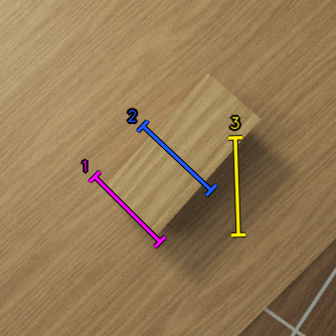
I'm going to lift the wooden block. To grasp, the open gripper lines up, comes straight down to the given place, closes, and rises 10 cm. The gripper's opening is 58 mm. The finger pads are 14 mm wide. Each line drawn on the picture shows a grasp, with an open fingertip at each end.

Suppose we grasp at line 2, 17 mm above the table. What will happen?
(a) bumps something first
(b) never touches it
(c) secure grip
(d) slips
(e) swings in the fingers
c
